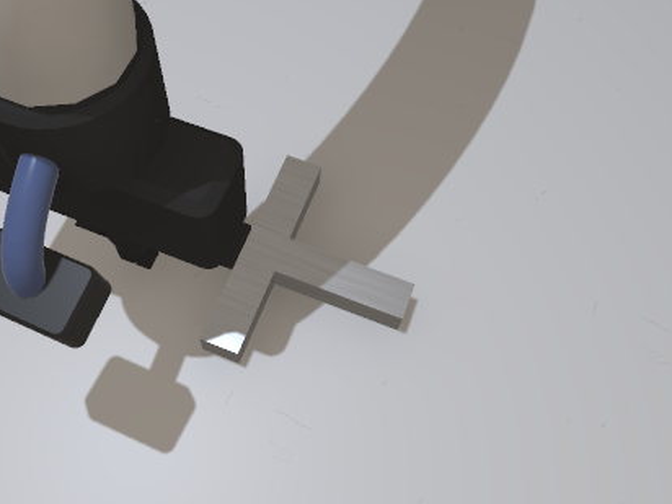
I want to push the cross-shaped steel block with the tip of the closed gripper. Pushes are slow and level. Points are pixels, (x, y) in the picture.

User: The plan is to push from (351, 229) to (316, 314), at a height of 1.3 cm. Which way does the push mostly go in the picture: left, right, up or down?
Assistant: down

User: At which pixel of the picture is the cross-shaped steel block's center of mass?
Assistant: (264, 254)

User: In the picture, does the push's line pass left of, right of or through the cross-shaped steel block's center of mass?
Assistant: Right of it

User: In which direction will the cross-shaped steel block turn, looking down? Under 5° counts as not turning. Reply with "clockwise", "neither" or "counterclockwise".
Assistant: clockwise
